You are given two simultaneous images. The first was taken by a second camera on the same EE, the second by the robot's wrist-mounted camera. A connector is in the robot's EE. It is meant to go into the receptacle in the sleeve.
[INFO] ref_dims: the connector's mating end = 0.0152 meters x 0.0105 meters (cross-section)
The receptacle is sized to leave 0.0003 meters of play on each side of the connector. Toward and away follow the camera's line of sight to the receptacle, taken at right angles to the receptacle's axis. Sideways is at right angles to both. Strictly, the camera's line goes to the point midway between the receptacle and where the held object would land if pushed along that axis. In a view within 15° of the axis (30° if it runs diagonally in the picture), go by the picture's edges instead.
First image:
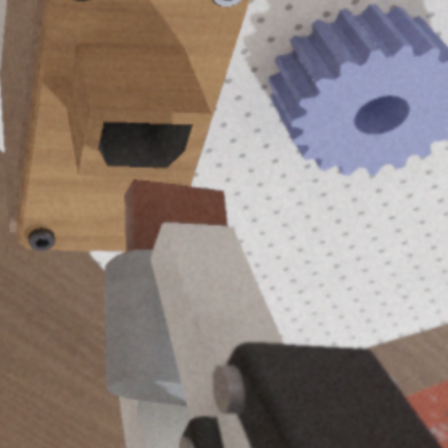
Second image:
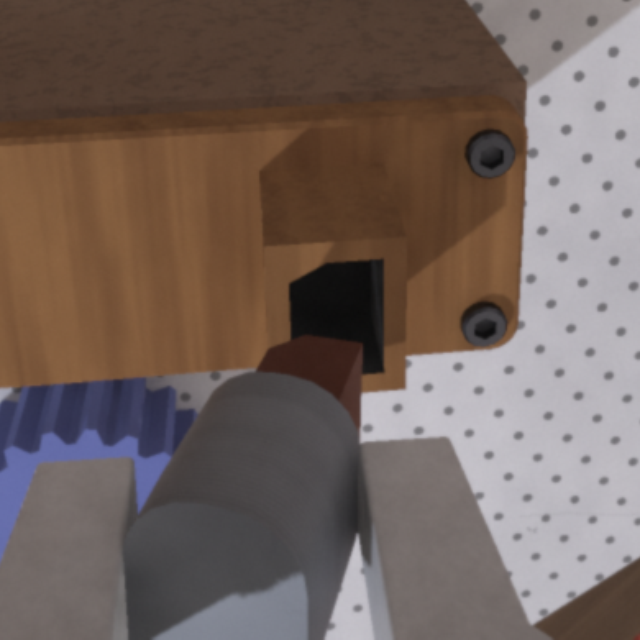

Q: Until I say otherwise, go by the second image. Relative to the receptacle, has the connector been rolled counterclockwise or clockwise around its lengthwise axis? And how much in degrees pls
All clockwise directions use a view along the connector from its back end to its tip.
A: 2° clockwise
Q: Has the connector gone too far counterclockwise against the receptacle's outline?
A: No
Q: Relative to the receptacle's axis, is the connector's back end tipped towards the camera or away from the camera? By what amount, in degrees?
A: 7° towards
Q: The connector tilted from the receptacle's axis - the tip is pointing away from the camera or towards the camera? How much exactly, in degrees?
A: 7° away
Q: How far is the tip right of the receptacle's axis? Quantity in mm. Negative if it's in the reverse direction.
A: -3.7
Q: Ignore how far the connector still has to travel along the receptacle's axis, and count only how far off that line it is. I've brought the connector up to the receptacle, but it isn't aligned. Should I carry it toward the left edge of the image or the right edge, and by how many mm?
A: The right edge, 3.7 mm
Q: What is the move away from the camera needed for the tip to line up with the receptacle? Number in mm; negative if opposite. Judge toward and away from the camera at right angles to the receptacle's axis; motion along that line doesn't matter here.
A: -3.2
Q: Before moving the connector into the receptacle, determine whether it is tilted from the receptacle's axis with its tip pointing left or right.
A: right
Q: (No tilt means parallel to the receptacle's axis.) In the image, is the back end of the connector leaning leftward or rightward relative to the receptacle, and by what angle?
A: Leftward, 19°
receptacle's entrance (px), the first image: (142, 145)
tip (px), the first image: (169, 196)
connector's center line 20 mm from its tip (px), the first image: (177, 315)
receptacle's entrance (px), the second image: (337, 320)
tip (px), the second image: (314, 397)
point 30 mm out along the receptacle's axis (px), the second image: (370, 518)
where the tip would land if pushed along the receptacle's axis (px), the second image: (309, 348)
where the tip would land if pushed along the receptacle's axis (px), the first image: (158, 159)
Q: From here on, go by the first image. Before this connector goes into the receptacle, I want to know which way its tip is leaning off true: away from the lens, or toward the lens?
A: Toward the lens
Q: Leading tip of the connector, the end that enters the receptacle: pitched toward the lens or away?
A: Toward the lens
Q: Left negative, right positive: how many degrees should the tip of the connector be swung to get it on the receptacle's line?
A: -12°
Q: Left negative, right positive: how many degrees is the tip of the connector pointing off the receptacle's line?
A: 12°
